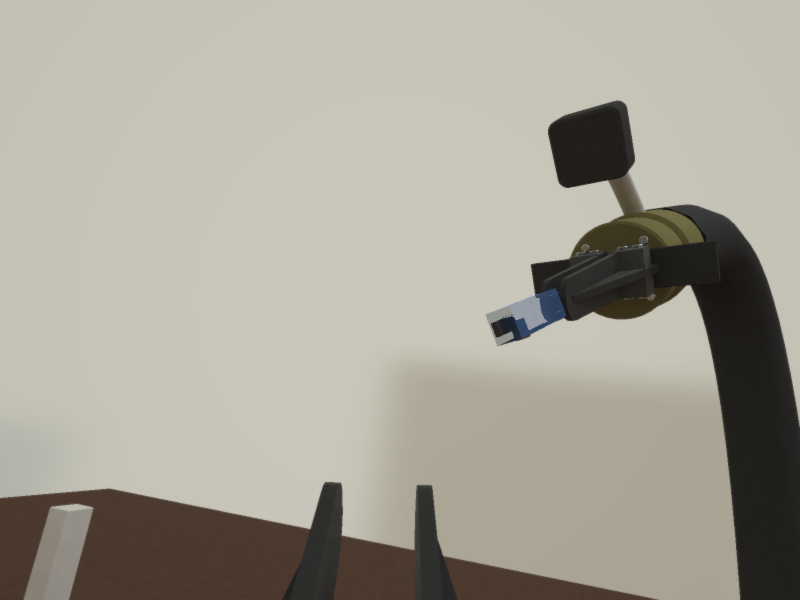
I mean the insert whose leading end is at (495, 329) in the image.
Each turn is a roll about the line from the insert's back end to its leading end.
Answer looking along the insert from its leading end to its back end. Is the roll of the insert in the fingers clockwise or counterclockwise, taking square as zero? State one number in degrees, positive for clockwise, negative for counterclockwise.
-14
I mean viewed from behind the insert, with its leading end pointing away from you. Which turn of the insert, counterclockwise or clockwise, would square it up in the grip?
Counterclockwise
